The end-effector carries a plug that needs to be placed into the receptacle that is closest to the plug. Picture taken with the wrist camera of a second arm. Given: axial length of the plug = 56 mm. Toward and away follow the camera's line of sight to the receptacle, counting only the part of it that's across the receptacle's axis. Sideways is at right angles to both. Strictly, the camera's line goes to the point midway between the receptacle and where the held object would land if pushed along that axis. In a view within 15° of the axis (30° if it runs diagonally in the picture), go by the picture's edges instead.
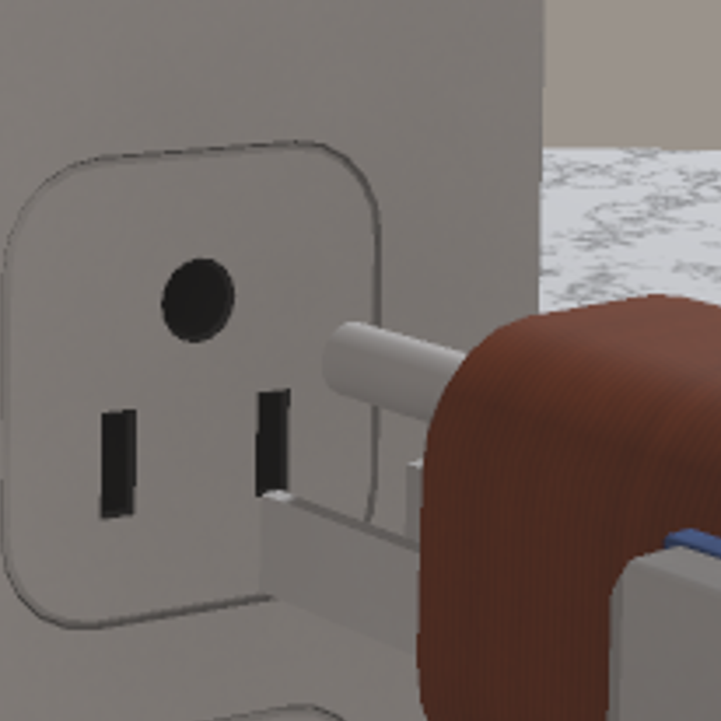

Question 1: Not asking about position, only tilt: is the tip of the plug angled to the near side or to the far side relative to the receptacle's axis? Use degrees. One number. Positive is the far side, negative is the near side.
-9

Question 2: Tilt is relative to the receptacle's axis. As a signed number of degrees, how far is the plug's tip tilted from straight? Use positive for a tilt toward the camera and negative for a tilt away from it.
+9°

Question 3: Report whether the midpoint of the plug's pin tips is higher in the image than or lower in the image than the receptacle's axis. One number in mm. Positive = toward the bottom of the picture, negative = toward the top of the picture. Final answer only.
-0.1

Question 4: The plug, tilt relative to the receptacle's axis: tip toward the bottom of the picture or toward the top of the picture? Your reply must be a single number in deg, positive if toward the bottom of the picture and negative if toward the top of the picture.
4

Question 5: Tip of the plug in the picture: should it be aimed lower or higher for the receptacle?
higher

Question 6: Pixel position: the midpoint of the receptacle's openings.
(197, 382)

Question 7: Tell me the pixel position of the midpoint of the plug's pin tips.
(341, 445)

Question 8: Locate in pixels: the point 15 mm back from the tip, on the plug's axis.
(507, 502)

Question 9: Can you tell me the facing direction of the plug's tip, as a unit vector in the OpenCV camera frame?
[-0.60, -0.06, 0.80]

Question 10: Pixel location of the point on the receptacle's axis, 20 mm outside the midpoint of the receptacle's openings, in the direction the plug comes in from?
(353, 451)

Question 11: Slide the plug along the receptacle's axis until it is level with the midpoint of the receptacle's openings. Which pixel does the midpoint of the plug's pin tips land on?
(197, 381)

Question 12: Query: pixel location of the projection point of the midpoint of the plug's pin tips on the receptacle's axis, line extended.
(340, 446)
